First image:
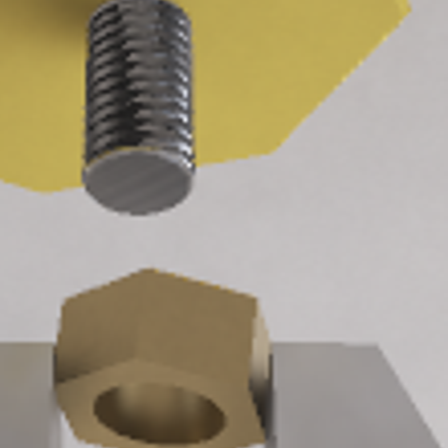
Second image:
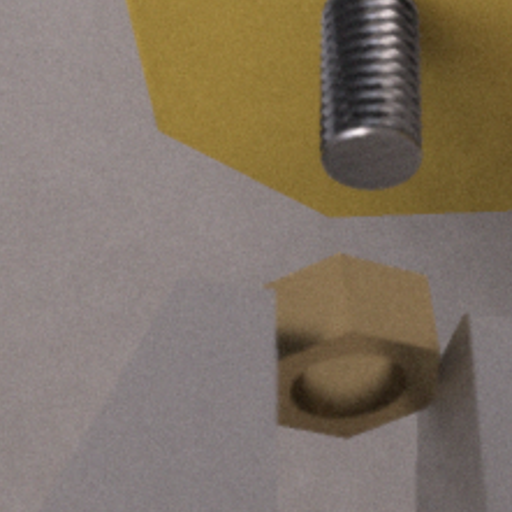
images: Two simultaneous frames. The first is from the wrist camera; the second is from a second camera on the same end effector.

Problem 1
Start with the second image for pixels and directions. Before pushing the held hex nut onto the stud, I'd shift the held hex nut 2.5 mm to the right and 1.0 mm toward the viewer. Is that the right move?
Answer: No. Swing the held hex nut's tail end 7° to the left, pivoting on its leading end. Then make that move, and guide it straight on.

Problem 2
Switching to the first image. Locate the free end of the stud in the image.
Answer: (138, 185)

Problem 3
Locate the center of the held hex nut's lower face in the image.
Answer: (171, 323)

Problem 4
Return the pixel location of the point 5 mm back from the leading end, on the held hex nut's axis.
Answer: (162, 390)

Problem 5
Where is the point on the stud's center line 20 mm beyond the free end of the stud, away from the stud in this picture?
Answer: (136, 434)

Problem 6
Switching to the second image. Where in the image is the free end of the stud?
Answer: (371, 162)

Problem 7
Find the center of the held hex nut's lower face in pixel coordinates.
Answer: (337, 308)

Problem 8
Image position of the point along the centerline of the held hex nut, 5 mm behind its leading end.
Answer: (345, 366)

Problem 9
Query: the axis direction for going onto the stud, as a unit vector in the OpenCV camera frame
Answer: [0.00, -0.88, 0.48]

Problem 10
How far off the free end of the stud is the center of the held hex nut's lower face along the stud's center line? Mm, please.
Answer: 12.5 mm

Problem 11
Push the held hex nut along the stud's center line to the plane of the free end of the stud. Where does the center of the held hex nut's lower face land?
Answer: (338, 170)

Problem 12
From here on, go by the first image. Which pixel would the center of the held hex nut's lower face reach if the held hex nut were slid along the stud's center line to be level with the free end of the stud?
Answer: (170, 171)

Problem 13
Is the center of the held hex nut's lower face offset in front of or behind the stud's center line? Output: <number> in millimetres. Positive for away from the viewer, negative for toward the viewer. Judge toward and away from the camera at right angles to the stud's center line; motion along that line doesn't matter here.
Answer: -1.6

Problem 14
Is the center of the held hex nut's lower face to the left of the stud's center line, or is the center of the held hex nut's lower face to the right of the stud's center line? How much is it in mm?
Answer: 2.2 mm right

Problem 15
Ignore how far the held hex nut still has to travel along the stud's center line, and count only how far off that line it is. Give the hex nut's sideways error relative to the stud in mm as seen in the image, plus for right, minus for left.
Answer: +2.2 mm
